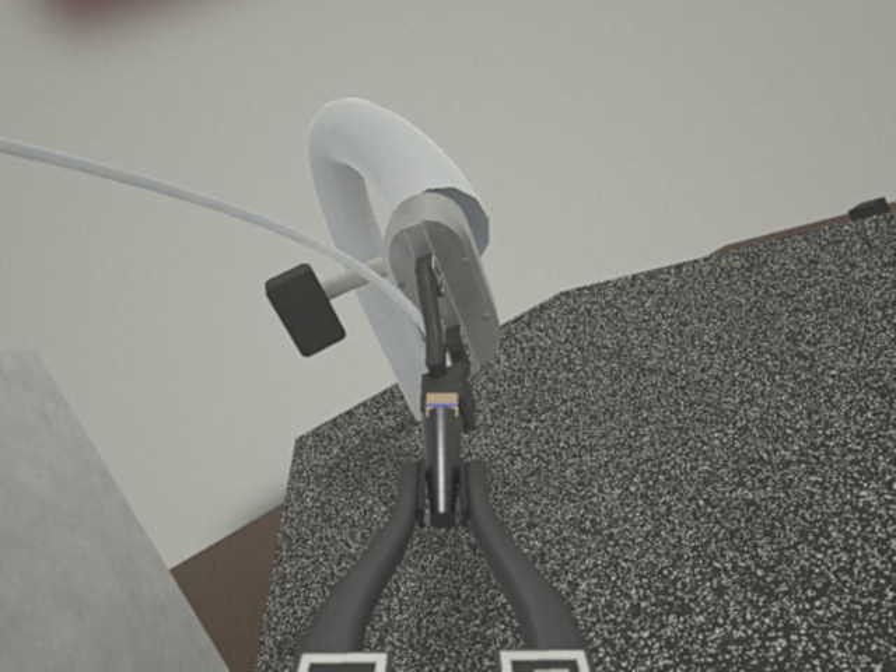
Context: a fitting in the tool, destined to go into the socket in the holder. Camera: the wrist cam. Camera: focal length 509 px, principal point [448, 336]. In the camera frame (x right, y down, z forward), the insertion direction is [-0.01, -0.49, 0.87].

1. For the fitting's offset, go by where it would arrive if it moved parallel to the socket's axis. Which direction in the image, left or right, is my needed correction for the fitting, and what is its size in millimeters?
Right, 2.3 mm
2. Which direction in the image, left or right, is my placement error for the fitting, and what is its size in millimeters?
Left, 2.3 mm
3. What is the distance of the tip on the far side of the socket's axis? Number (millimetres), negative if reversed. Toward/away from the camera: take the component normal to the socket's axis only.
-7.0
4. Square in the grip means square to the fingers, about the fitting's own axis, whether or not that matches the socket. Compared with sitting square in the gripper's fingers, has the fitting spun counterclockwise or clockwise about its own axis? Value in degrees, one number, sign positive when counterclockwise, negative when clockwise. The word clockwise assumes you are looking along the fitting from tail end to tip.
0
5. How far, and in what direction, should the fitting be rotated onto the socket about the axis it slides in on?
20 degrees counterclockwise
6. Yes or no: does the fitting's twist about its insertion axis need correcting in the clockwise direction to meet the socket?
No
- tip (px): [442, 404]
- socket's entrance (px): [448, 420]
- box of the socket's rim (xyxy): [427, 403, 469, 436]
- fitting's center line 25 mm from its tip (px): [442, 454]
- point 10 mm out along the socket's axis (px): [449, 438]
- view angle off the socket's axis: 39°
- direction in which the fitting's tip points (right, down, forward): [-0.01, -0.49, 0.87]
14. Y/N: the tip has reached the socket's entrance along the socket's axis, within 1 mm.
yes
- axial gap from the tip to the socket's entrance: 0.1 mm
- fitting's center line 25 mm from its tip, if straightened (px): [442, 454]
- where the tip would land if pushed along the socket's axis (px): [442, 404]
